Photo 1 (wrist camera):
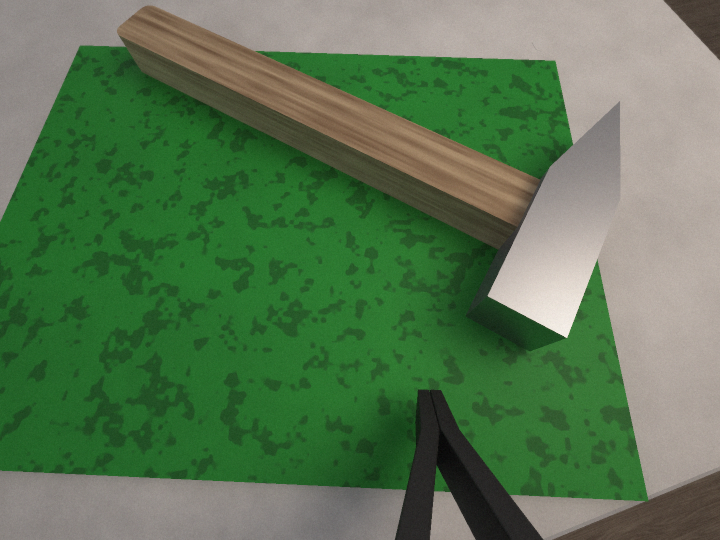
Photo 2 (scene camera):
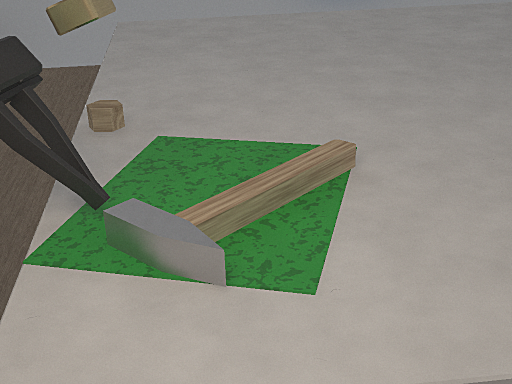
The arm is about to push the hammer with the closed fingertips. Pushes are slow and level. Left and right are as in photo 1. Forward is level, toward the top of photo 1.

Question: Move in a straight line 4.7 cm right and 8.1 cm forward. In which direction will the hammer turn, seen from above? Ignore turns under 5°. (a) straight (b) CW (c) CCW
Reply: a

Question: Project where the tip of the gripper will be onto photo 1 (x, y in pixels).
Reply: (520, 215)

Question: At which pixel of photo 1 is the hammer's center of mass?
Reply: (519, 218)
